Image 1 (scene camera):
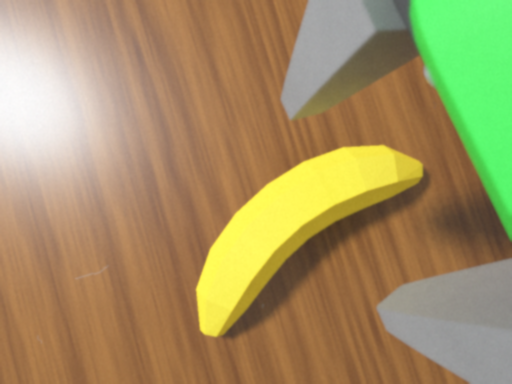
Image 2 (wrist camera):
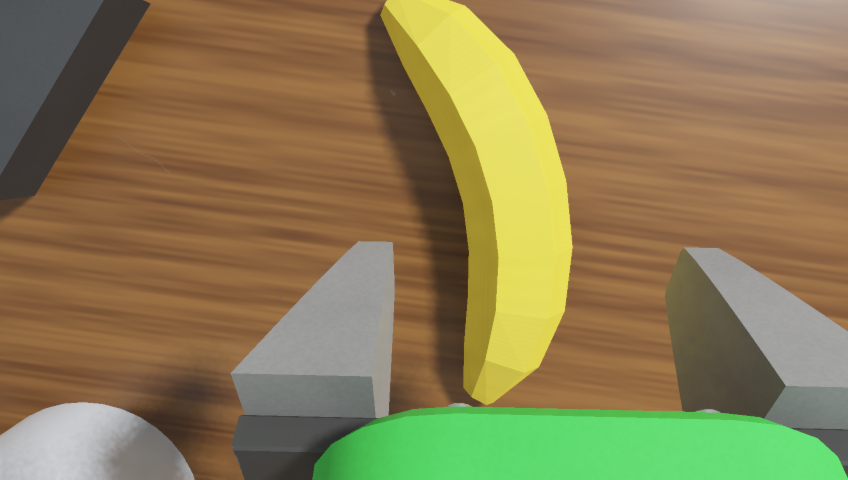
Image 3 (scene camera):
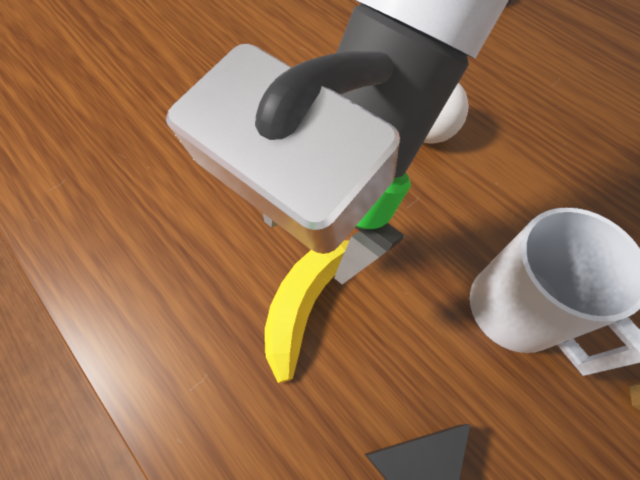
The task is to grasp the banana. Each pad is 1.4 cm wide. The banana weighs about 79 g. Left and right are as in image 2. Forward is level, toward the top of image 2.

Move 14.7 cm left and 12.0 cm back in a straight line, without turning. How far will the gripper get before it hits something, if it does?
About 9.7 cm
